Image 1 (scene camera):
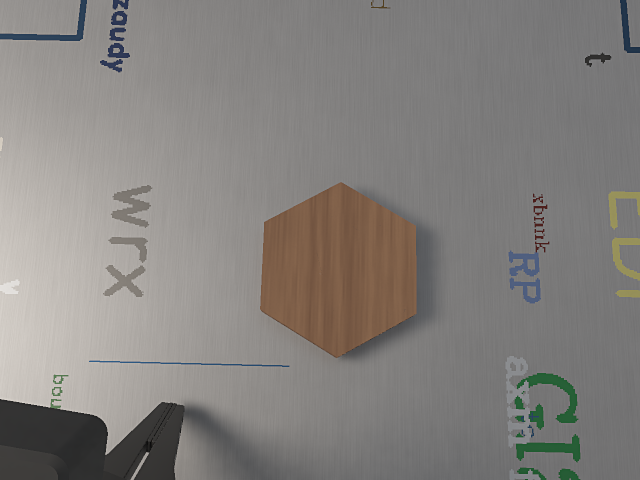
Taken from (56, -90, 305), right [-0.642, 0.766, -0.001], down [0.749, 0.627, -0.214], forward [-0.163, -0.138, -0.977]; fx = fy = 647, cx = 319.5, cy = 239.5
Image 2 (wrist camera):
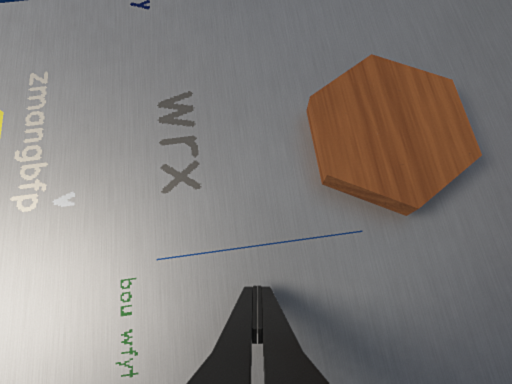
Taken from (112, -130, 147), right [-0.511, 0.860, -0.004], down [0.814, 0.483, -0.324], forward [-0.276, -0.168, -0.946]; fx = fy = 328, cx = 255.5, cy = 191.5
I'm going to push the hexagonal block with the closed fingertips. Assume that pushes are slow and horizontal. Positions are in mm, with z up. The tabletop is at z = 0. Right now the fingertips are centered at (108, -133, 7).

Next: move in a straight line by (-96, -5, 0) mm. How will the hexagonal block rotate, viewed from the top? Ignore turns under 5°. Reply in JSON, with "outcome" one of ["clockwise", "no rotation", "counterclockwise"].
{"outcome": "clockwise"}
